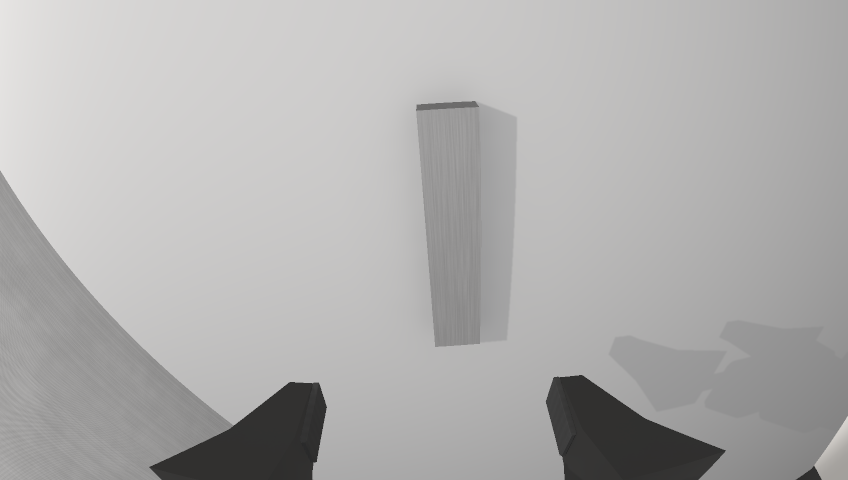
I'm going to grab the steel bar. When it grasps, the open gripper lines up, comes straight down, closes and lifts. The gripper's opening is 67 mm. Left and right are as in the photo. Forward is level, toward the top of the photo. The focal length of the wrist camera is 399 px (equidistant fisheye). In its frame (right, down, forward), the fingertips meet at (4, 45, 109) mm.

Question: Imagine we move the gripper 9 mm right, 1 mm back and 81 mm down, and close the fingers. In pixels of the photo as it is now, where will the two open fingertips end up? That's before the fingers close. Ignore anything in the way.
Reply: (377, 252) and (523, 249)

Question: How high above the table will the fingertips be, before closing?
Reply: 15 mm

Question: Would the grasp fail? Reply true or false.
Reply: true

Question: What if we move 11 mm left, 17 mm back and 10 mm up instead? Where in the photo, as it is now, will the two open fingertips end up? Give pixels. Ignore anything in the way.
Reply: (295, 447) and (510, 448)

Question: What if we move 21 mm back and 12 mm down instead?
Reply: (339, 404) and (529, 400)

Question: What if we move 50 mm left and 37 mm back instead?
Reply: (220, 440) and (389, 455)

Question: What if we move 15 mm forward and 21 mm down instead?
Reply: (327, 311) and (542, 306)

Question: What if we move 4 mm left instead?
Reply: (310, 393) and (536, 390)

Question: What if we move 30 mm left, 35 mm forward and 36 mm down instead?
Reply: (243, 233) and (448, 228)

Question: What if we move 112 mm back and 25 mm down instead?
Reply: (368, 478) and (492, 476)

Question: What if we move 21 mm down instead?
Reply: (334, 344) and (534, 340)
